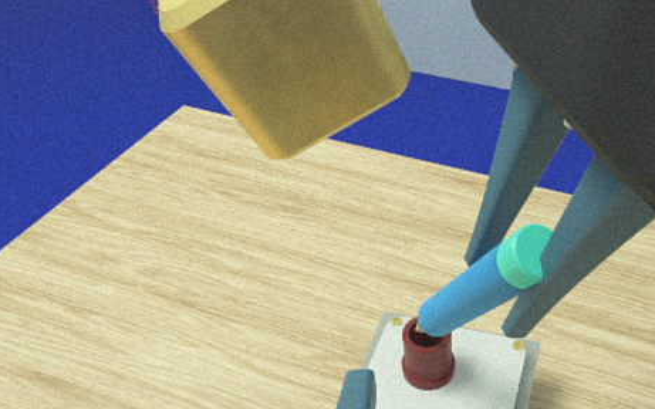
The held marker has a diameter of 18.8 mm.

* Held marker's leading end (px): (417, 329)
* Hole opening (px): (426, 333)
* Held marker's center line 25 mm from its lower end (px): (432, 319)
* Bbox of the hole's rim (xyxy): [408, 319, 444, 347]
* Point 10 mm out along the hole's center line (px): (426, 320)
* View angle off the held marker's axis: 20.8°
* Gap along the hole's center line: 1.6 mm
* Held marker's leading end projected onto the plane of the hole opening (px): (417, 331)
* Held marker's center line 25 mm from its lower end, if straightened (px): (415, 297)
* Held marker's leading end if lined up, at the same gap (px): (426, 331)
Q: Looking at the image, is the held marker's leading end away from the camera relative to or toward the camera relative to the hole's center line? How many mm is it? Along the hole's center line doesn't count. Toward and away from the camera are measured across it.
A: 1.4 mm away
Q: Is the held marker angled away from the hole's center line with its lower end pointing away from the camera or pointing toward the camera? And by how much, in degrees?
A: 28.8° away
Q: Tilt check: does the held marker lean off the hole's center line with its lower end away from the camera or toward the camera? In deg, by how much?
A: 28.8° away
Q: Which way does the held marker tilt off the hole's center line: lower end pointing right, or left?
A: Left
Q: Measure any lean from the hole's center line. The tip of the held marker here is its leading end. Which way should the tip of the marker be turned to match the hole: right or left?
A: Right
